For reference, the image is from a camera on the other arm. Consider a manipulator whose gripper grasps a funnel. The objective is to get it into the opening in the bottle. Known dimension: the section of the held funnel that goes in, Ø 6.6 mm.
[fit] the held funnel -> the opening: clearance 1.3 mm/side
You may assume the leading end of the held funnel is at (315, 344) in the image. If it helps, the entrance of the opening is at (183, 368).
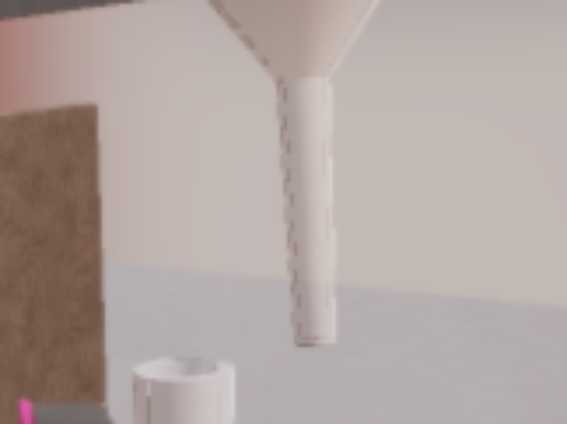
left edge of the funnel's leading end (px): (294, 345)
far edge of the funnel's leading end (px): (314, 342)
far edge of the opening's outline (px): (184, 361)
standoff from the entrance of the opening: 2 mm
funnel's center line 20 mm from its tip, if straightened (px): (315, 189)
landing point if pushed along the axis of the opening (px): (315, 363)
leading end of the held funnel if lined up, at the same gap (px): (183, 350)
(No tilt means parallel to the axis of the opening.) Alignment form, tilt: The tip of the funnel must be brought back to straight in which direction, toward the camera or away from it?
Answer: The tip must be brought back 8.2° away from the camera.
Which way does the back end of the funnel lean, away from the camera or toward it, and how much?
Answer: Away from the camera, 8.2 degrees.
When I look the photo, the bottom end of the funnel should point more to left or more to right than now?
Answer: left
